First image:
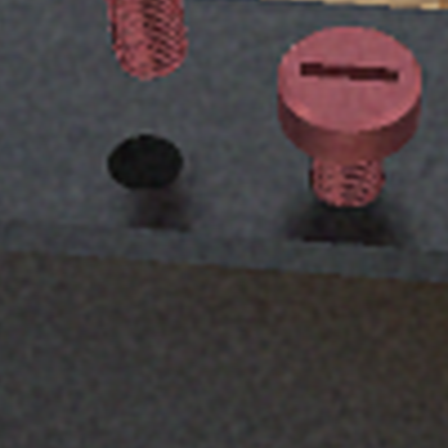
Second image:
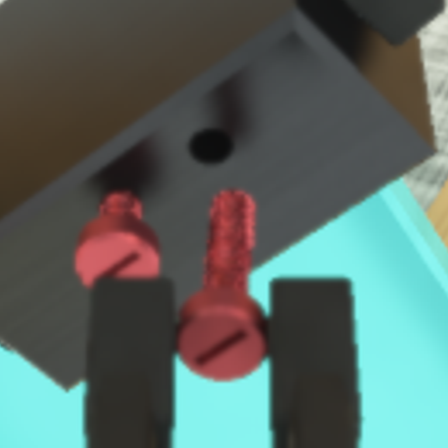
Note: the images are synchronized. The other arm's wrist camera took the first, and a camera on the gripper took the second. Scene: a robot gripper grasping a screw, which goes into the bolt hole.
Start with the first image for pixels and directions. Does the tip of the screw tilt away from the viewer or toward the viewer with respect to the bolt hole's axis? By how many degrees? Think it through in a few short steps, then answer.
If it were straight, the screw would be seen about 45° from end-on
It's seen about 39° from end-on
Its rear end leans 45 - 39 = 6° toward the viewer, so its tip points away from the viewer
Answer: Away, 6 deg

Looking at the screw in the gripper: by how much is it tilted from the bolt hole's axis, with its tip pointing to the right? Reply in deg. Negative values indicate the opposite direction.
+3

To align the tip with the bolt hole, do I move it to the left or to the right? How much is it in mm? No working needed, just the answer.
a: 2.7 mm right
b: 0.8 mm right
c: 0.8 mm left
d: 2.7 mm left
c

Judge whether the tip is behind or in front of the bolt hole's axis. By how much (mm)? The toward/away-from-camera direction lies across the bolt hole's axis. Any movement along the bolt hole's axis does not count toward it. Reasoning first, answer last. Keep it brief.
The first image: tip at [151, 51], bolt hole at [145, 162]
The second image: tip at [233, 207], bolt hole at [210, 146]
Let g be the gap along the axis, d the offset away from the first image's camera, and s the offset to the right in the first image
s ≈ 0.8 mm
In the first image it looks 6.0 mm out along the axis: 0.67 g + 0.75 d = 6.0
In the second image it looks 2.0 mm across the axis (right is positive): 0.79 d - 0.62 s = 2.0
Solving: g = 5.4 mm, d = 3.2 mm
Answer: Behind, 3.2 mm

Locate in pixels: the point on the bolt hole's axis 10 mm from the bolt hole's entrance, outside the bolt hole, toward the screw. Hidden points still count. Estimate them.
[135, 34]

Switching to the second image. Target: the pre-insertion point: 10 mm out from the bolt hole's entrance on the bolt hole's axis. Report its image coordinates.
[210, 217]

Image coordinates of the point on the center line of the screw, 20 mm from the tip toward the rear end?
[221, 343]

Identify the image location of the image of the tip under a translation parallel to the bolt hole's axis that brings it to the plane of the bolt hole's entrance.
[232, 169]

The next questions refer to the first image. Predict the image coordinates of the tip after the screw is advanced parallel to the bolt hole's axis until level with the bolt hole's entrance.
[156, 119]

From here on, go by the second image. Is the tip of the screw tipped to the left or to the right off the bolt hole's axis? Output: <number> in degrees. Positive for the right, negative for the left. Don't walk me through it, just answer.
+3

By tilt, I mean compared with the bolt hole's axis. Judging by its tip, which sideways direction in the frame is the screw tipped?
Right
